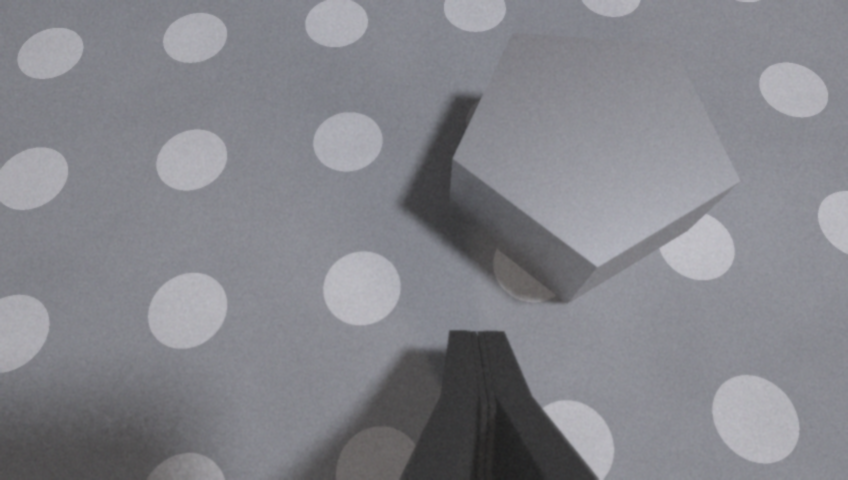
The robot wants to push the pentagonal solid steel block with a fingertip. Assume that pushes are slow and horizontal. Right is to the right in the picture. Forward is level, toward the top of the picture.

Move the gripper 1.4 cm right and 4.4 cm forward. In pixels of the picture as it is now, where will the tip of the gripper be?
(527, 195)

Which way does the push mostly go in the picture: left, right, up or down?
up

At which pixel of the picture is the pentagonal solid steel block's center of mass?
(579, 161)

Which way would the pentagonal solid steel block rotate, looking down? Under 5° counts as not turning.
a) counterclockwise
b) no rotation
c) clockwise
c

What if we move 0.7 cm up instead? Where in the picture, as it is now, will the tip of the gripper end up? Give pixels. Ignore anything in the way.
(477, 372)

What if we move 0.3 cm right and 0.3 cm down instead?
(486, 380)

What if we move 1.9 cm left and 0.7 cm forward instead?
(385, 345)

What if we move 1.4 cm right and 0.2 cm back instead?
(540, 389)

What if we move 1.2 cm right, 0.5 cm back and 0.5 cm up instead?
(535, 397)

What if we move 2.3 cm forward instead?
(471, 277)
